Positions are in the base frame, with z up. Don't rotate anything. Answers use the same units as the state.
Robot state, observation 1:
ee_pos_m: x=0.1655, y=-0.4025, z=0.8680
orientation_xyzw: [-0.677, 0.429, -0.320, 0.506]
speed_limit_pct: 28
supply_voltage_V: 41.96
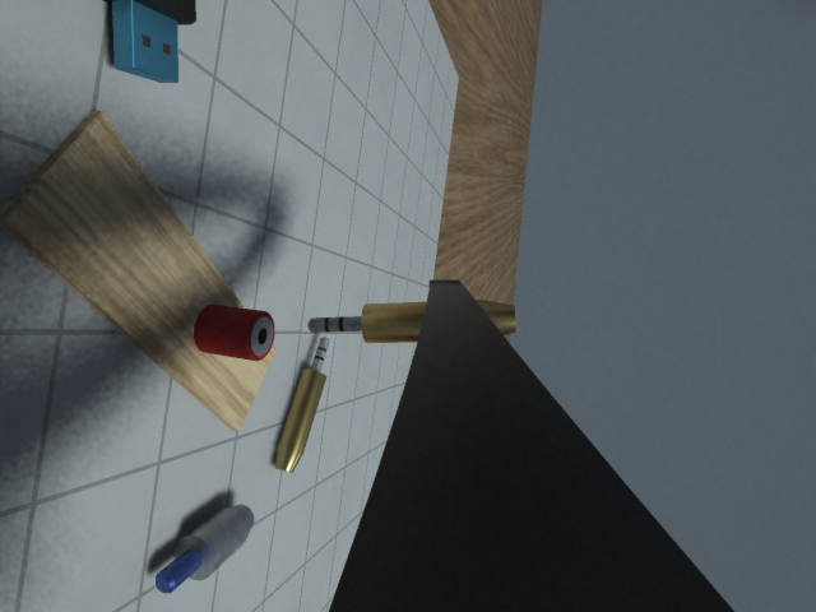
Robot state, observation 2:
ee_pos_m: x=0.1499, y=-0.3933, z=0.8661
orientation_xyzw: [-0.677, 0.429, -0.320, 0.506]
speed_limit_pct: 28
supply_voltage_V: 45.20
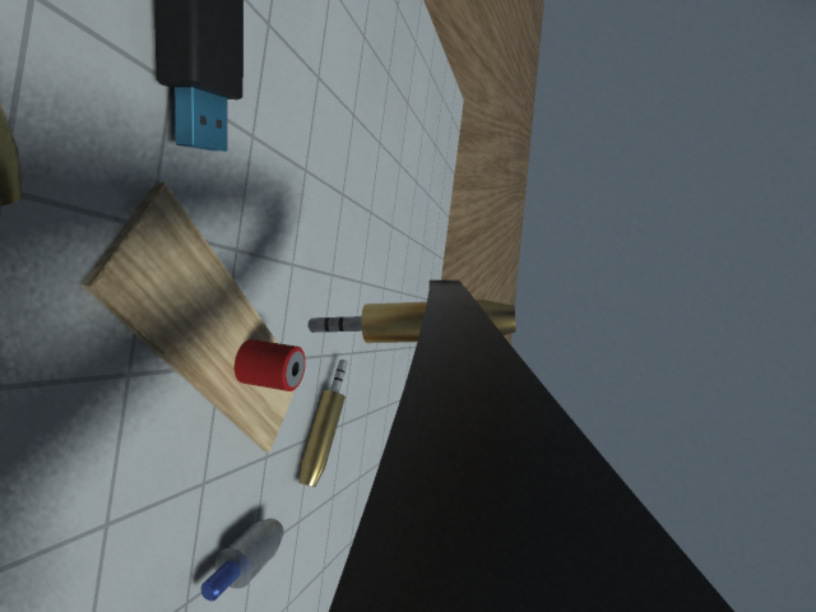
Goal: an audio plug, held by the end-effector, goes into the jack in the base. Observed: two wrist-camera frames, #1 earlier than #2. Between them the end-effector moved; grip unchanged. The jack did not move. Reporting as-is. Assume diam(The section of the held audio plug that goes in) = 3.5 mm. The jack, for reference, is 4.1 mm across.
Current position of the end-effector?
x=0.1499, y=-0.3933, z=0.8661
